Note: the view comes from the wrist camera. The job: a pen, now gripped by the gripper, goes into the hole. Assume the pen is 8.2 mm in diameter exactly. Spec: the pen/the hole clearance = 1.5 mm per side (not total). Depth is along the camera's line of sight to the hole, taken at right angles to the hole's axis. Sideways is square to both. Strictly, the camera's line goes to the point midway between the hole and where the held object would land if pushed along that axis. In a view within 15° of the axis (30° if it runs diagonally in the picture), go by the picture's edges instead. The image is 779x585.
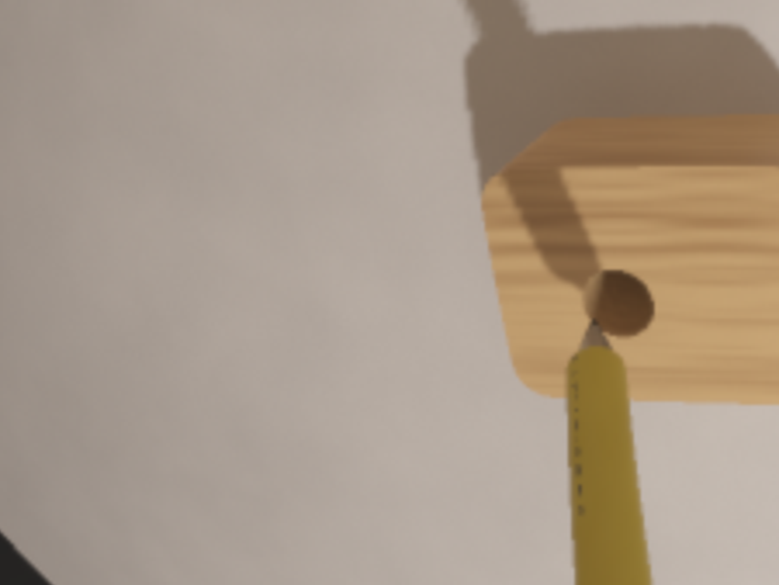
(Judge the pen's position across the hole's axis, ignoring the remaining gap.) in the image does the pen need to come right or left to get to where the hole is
right

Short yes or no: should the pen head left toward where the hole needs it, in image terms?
No

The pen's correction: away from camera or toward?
Toward the camera.

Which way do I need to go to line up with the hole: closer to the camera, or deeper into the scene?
Closer to the camera.

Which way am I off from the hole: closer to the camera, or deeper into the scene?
Deeper into the scene.

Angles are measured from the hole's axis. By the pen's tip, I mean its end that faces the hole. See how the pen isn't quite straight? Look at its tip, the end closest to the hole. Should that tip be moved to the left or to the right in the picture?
Right

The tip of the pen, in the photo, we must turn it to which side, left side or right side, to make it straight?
right
